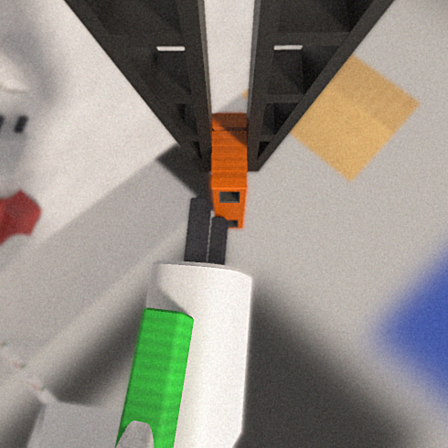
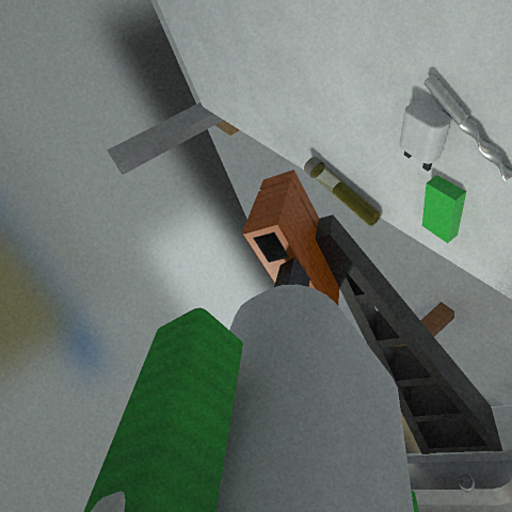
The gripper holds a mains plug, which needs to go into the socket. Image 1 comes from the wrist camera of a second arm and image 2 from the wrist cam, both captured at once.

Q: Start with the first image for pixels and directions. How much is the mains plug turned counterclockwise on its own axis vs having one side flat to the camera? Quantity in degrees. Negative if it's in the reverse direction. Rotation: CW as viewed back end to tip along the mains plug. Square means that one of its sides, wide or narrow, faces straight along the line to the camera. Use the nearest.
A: 15
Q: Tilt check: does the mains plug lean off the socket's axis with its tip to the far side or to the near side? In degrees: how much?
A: Near side, 8 deg
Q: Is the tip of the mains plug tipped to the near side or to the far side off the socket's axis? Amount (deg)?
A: Near side, 8 deg
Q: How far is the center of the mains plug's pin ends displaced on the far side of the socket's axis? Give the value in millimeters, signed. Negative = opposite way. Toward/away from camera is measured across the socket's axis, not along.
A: -6.9
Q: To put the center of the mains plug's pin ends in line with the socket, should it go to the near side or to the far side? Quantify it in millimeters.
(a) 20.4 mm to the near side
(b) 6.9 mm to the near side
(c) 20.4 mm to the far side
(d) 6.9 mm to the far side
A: d
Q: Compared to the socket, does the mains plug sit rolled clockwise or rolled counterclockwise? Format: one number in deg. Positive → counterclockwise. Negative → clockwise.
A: 11
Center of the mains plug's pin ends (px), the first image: (211, 209)
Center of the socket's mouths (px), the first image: (229, 211)
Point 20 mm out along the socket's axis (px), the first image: (229, 280)
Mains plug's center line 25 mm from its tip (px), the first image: (202, 303)
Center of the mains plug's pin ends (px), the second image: (322, 304)
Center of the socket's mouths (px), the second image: (292, 281)
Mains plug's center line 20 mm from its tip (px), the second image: (315, 374)
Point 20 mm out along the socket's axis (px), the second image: (276, 357)
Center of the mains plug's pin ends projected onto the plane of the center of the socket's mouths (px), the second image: (322, 297)
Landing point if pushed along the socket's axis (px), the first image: (212, 203)
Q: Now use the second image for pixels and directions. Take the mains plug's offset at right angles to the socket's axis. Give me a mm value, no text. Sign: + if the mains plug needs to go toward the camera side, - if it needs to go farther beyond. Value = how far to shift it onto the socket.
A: 3.6
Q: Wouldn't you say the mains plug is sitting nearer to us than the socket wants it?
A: No
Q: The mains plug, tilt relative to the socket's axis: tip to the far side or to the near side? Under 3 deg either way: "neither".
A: Far side
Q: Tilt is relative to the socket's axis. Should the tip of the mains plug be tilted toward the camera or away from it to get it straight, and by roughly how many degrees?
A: Toward the camera, 10°
